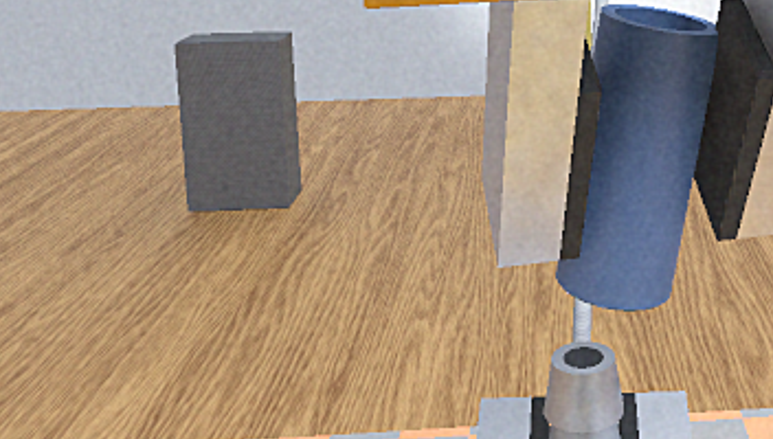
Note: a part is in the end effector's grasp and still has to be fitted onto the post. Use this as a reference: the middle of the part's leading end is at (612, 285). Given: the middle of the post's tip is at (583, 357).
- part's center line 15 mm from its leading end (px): (640, 133)
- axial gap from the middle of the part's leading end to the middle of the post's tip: 9.2 mm
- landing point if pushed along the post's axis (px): (613, 373)
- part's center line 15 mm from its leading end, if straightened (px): (612, 133)

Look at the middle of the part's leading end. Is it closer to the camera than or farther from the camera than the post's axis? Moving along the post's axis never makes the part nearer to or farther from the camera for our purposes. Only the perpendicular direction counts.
closer

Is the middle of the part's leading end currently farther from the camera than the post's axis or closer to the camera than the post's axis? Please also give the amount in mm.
3.0 mm closer

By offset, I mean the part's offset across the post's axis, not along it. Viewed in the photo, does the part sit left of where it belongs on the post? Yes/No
No

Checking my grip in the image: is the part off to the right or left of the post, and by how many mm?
Right, 2.9 mm

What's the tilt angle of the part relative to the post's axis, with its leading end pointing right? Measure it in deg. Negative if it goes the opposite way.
-10

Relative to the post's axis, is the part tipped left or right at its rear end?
right
